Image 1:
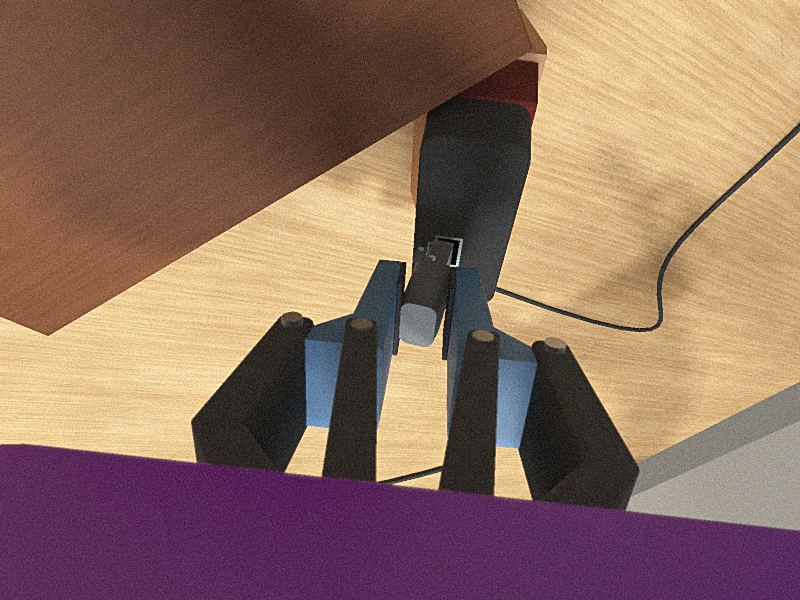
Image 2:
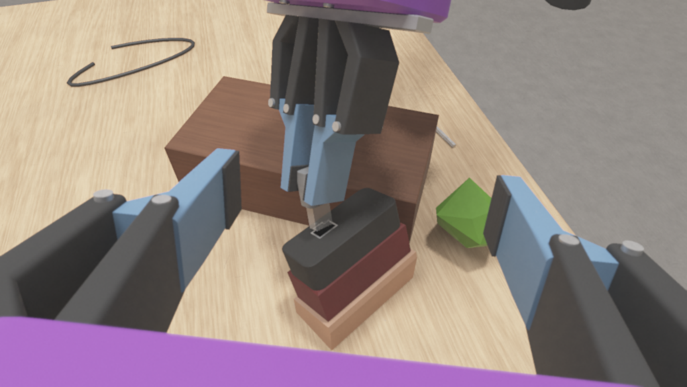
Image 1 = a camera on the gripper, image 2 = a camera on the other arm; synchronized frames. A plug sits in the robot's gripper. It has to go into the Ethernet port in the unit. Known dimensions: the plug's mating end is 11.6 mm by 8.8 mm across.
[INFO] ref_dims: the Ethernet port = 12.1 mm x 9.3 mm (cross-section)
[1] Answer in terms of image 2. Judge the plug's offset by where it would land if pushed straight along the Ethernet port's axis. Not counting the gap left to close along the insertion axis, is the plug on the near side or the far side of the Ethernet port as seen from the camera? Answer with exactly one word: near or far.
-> far
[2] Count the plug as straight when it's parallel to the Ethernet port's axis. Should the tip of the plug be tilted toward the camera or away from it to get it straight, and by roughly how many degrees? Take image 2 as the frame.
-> Away from the camera, 11°
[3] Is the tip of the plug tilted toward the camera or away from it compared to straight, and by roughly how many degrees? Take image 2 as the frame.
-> Toward the camera, 11°
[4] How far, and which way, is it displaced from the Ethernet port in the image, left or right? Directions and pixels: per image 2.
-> 1 mm left
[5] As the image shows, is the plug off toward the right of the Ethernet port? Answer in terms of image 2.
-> No
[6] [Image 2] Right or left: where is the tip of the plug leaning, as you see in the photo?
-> left
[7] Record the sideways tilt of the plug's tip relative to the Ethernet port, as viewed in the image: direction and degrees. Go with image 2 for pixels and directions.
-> Left, 8°
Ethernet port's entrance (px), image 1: [447, 251]
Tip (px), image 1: [441, 255]
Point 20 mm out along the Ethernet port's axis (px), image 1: [440, 299]
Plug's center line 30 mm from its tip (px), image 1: [421, 314]
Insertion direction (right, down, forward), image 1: [0.16, -0.79, 0.60]
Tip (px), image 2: [321, 226]
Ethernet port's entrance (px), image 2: [324, 229]
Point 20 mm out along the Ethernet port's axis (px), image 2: [314, 201]
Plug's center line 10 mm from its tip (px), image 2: [318, 210]
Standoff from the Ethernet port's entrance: 2 mm
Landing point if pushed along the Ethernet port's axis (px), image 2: [322, 228]
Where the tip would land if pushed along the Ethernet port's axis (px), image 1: [442, 251]
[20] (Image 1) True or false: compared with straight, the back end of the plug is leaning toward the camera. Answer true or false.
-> true
